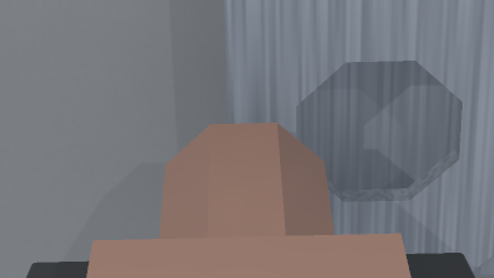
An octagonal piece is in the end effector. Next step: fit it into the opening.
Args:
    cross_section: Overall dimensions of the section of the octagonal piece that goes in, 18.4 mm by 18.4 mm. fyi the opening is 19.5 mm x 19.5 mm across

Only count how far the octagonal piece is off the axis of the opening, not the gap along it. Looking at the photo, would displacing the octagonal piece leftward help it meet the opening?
No
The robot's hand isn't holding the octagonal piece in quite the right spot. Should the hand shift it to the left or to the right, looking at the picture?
It should shift it to the right.
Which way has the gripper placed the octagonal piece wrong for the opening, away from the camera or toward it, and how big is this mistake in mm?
Away from the camera, 2.8 mm.
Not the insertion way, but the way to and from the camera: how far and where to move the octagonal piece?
2.8 mm closer to the camera
